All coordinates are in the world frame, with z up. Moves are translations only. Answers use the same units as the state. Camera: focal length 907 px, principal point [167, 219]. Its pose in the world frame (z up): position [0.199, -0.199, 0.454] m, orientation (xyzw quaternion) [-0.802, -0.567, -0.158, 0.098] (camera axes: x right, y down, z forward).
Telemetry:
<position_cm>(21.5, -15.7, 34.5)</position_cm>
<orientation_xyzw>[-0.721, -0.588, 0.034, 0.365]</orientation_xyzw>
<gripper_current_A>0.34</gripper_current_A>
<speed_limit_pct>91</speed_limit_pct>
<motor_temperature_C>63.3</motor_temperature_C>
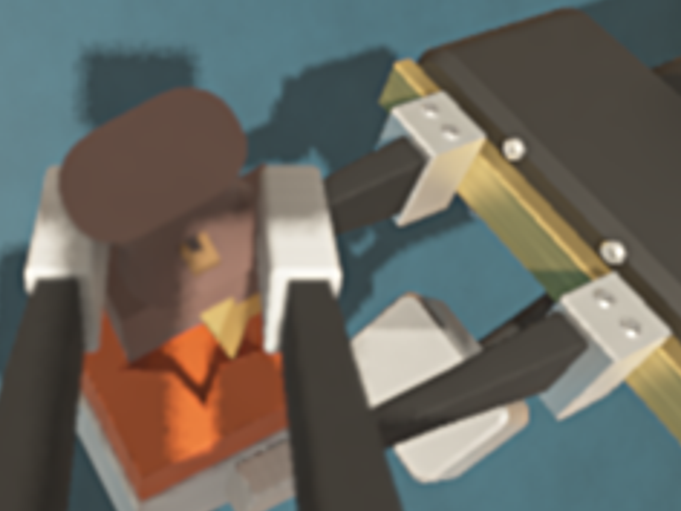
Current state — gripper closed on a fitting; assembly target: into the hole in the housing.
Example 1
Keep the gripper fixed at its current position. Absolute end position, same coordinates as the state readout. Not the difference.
(21.5, -15.7, 34.5)
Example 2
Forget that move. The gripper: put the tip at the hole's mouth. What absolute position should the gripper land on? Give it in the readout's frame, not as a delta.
(22.7, -15.6, 32.1)
